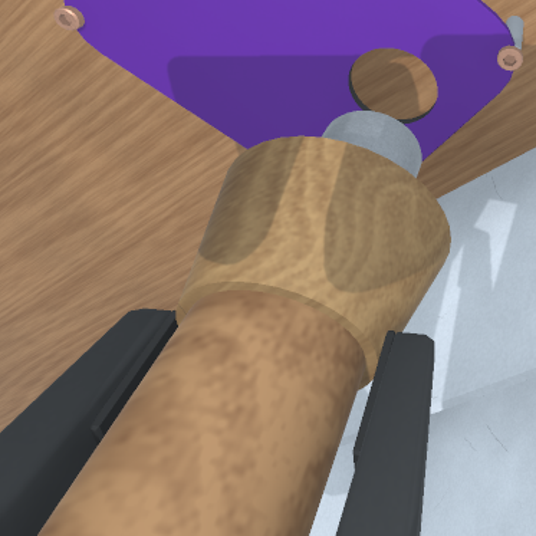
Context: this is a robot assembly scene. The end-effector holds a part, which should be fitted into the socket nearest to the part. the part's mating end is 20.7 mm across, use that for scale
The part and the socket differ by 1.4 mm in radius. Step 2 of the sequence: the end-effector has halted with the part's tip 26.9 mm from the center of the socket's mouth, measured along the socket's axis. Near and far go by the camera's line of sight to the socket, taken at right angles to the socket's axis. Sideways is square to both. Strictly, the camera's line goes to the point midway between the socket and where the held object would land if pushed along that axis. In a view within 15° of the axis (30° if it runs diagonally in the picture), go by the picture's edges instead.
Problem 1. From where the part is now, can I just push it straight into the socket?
Not yet. Swing the part's rear end 5 degrees nearer to the camera, pivoting on its tip. Move the part 2 mm to the left and 5 mm further from the camera. Then push it straight in.
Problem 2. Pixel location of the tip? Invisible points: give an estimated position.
(374, 147)
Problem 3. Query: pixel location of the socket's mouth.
(392, 87)
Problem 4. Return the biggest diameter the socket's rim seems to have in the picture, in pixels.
91
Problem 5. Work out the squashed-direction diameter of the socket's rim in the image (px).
73
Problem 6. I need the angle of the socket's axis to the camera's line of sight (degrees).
37
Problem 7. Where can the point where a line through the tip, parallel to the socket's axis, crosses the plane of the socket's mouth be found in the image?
(407, 78)
